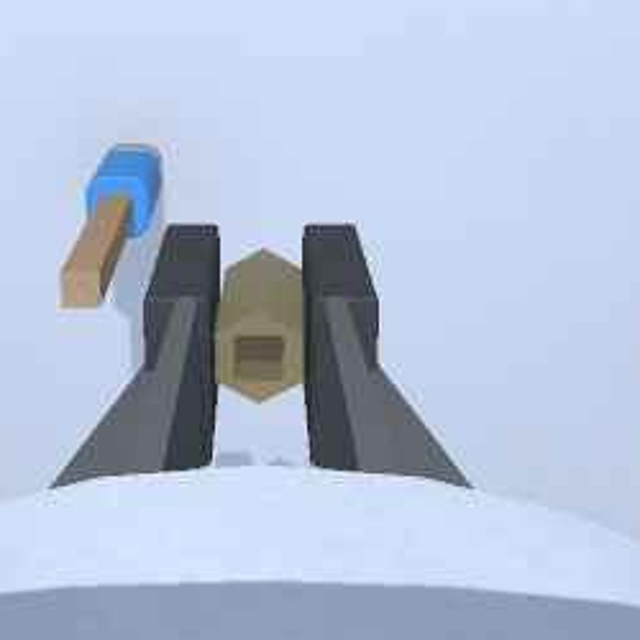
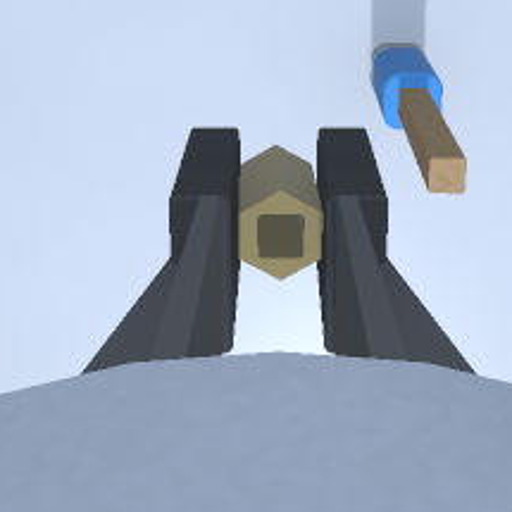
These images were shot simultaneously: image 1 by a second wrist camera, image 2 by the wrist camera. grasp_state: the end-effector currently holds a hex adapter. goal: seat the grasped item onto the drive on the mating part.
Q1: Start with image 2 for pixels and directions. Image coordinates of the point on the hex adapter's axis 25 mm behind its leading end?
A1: [280, 233]
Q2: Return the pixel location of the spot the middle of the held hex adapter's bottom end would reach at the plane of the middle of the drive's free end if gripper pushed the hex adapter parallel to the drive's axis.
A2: [276, 179]
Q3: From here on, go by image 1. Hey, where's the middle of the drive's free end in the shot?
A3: [80, 290]
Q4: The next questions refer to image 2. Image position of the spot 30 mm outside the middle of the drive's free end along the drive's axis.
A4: [478, 243]
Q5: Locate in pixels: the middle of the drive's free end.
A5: [447, 176]
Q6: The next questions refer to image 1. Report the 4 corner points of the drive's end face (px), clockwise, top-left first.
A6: [59, 271], [99, 271], [101, 308], [61, 308]
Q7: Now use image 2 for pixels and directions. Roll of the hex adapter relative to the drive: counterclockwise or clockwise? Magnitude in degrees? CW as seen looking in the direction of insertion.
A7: 0°
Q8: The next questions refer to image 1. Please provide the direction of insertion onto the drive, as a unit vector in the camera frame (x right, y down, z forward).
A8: [-0.01, -0.34, 0.94]
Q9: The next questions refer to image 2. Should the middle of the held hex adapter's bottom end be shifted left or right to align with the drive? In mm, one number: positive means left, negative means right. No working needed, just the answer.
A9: -28.9
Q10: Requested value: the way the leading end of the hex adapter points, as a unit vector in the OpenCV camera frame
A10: [-0.03, -0.31, 0.95]
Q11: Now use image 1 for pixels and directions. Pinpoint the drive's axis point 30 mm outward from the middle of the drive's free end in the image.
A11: [47, 364]
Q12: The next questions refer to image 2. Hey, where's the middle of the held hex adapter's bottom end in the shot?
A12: [275, 183]
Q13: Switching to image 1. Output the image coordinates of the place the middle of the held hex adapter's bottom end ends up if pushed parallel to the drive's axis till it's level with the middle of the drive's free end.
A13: [263, 284]
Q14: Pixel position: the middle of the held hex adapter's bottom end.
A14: [263, 288]
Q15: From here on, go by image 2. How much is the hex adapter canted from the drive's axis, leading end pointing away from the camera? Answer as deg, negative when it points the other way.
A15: +1
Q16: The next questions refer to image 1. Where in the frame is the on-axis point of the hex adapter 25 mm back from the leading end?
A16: [258, 354]
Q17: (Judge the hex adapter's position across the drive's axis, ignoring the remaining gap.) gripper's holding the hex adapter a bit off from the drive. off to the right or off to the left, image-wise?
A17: to the right
